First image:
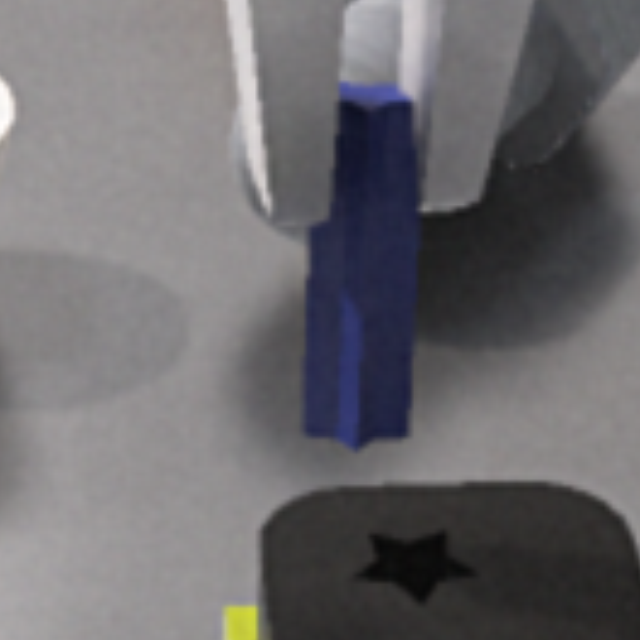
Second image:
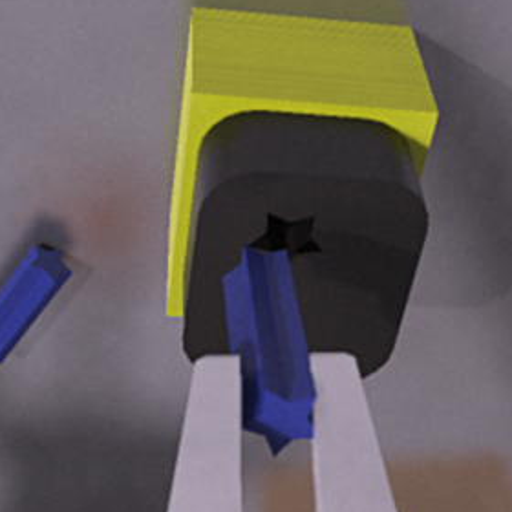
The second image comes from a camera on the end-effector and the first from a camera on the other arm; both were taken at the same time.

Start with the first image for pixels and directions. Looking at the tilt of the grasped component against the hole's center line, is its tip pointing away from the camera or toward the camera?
toward
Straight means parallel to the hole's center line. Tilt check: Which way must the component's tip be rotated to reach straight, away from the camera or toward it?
The tip must be rotated 12° away from the camera.
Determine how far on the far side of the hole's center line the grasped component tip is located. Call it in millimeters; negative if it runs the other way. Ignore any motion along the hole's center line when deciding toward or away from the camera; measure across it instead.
+3.9
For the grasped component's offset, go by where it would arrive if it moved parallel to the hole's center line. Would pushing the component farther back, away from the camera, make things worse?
Yes
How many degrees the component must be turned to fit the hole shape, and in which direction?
5° counterclockwise
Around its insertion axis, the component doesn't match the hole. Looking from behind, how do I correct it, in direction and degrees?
Counter-clockwise by 5°
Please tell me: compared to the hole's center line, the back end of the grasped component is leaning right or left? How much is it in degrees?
left, 1°
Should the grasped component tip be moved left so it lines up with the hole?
no
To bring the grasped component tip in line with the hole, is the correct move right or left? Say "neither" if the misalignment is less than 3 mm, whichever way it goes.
right
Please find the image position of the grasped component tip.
(355, 430)
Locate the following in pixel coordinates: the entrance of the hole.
(413, 564)
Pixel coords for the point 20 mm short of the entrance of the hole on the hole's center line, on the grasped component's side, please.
(424, 400)
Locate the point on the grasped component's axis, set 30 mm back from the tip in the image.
(366, 143)
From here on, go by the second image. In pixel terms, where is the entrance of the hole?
(287, 239)
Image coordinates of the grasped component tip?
(258, 271)
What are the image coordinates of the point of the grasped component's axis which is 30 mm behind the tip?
(279, 396)
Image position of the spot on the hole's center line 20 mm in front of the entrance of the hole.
(295, 327)
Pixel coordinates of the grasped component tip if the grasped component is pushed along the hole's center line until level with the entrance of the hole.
(255, 215)
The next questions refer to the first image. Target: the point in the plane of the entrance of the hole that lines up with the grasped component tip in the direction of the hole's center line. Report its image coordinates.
(350, 538)
